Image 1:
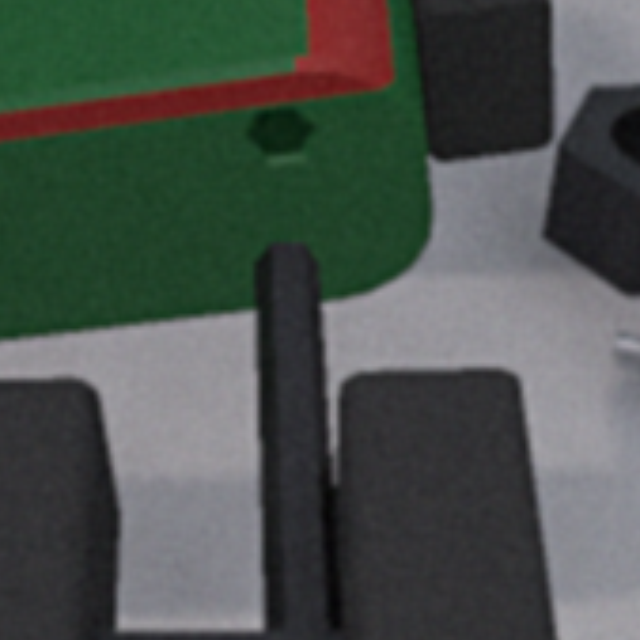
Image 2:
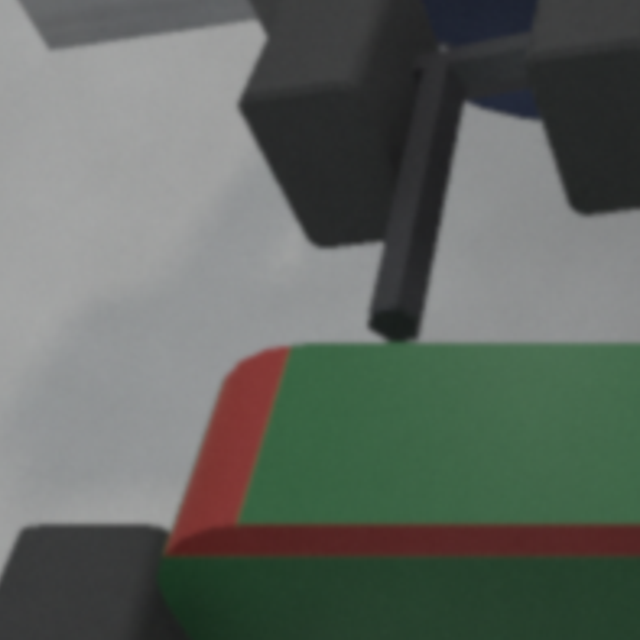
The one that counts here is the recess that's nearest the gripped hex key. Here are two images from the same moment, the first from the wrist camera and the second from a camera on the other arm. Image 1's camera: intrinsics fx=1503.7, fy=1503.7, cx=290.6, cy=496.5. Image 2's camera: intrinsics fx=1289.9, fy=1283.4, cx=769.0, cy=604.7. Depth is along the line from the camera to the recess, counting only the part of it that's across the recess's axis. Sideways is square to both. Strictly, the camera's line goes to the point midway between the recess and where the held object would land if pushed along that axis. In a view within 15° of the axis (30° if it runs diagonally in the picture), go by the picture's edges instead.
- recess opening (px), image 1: (280, 136)
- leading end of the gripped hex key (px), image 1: (286, 261)
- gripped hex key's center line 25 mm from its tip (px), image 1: (300, 564)
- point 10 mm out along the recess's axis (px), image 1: (283, 236)
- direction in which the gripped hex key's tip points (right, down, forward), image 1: [-0.03, -0.80, 0.60]
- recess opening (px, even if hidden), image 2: (360, 400)
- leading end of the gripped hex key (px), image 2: (394, 326)
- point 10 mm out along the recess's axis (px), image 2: (385, 303)
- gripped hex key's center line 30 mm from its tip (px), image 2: (443, 89)
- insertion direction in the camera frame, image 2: [0.00, 0.82, -0.58]
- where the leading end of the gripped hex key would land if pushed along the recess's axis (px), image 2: (370, 422)
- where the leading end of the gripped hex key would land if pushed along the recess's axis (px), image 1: (283, 161)
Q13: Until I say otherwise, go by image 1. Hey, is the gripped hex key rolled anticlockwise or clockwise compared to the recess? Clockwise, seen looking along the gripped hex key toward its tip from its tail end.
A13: clockwise
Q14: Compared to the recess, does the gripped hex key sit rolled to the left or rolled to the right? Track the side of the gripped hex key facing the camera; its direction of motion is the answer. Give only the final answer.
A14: right
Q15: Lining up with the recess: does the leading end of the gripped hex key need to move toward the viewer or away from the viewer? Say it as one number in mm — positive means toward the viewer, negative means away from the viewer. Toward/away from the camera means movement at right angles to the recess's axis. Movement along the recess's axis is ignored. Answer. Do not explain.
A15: +2.3
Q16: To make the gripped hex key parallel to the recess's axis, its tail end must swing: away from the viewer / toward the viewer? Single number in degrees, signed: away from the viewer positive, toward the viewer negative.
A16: +1
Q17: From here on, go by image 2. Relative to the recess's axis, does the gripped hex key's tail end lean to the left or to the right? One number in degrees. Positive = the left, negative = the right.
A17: +1
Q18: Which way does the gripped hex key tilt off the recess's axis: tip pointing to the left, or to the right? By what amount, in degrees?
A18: right, 1°
